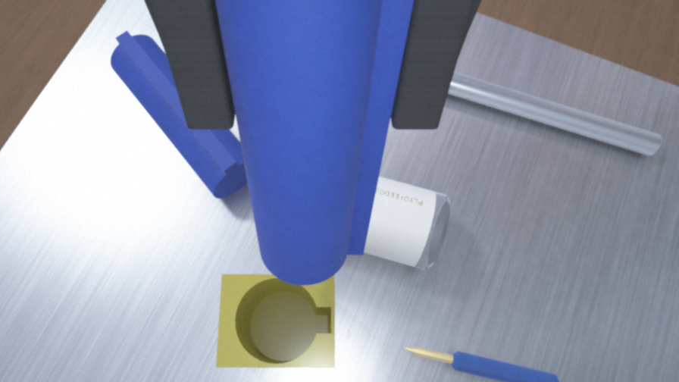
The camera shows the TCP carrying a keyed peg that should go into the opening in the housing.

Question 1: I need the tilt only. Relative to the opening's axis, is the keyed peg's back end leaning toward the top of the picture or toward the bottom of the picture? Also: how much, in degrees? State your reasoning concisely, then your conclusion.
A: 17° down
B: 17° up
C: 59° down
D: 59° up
Leading end at x=304, y=244
50 mm back along its center line: x=301, y=120
If it were straight, that would be at x=299, y=187
The difference has a component of 71.9 px toward the top of the picture
At about 4.78 px/mm, that's 71.9 / 4.78 = 15.0 mm
Its back end leans asin(15.0 / 50) = 17° that way, so its leading end points toward the bottom of the picture
Answer: B

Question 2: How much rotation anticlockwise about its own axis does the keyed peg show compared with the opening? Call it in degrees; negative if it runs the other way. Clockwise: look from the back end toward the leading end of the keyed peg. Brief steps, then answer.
Across its leading end, its midline runs from x=252, y=244 to x=355, y=244
Matched to the opening, that would run from x=252, y=244 to x=355, y=245
So it's rolled about 0°
Answer: 0

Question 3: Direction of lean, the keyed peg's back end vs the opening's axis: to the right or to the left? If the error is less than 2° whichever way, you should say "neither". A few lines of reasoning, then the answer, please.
Leading end at x=304, y=244
50 mm back along its center line: x=301, y=120
If it were straight, that would be at x=299, y=187
The difference has a component of 1.7 px to the right
At about 5.18 px/mm, that's 1.7 / 5.18 = 0.3 mm
Its back end leans asin(0.3 / 50) = 0° that way
Answer: neither

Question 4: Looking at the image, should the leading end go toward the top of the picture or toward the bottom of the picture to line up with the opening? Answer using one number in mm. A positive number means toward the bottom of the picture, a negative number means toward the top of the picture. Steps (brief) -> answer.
Leading end at x=304, y=244, opening at x=276, y=319
Gap along the axis ≈ 25.0 mm
Pushed straight in, it lands at x=305, y=260
Its miss has a component of 59.3 px toward the top of the picture
Scale that way ≈ 3.03 px/mm
Offset = 59.3 / 3.03 = 19.6 mm
Answer: 19.6

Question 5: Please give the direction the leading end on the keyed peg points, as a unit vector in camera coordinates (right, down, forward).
[-0.01, 0.56, 0.83]
